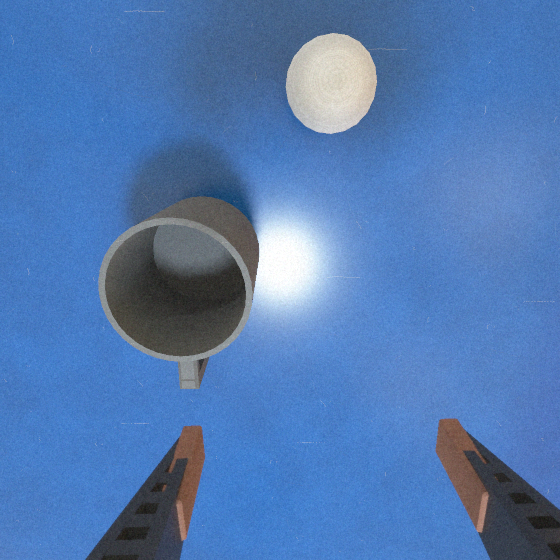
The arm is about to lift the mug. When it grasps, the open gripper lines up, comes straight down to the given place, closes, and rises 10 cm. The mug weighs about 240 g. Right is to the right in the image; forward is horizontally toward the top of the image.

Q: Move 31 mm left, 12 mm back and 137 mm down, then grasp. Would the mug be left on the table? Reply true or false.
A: false

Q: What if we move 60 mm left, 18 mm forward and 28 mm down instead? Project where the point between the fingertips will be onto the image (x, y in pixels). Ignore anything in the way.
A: (137, 338)

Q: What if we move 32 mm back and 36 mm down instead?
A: (308, 440)
